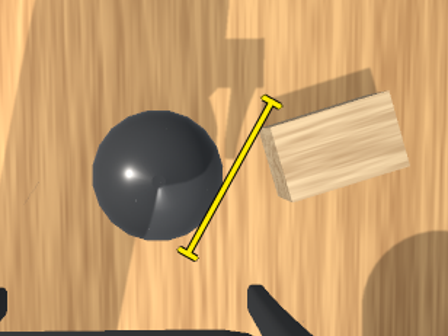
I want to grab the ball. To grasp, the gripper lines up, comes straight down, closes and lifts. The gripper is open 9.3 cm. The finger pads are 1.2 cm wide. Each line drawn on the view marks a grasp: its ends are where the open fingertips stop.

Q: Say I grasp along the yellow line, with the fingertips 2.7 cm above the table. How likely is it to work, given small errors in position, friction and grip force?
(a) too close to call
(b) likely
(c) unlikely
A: c
